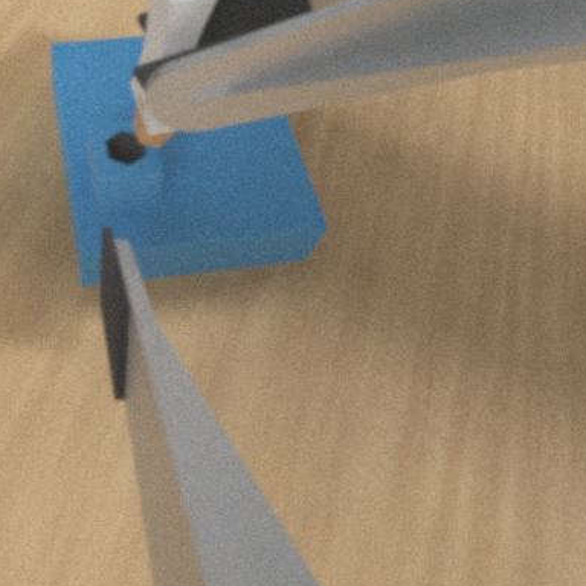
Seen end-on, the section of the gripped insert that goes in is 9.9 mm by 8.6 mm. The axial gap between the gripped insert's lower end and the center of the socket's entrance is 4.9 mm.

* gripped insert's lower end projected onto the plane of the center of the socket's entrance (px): [150, 145]
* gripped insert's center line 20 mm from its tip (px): [162, 78]
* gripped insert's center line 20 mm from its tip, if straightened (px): [162, 78]
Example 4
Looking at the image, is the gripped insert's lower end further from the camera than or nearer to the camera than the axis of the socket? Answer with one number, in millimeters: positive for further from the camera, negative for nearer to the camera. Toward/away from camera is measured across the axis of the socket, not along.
1.9
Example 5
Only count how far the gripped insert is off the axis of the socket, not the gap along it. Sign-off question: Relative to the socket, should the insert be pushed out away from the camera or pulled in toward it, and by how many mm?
In toward the camera, 1.9 mm
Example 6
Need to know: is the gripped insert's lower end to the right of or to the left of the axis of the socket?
right
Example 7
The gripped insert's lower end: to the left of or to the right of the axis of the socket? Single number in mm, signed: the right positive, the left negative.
6.0
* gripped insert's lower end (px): [152, 133]
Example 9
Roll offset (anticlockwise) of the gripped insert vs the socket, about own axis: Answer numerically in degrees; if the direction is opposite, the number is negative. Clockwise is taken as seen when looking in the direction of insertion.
5
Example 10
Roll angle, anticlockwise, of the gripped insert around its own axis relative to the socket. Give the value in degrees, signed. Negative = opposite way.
5
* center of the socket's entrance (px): [125, 147]
